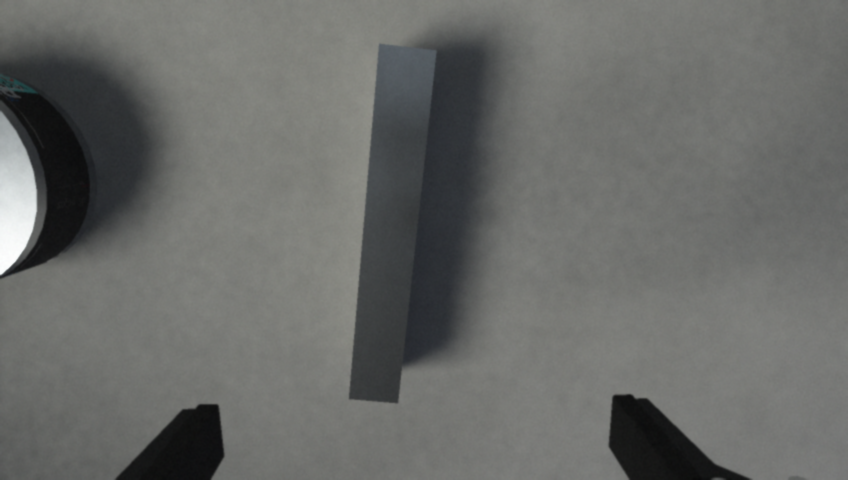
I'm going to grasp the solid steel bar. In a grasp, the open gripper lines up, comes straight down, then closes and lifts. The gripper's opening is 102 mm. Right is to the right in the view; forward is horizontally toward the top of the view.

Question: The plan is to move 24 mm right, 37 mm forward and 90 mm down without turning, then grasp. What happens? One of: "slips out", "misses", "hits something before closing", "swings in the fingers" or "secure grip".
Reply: secure grip
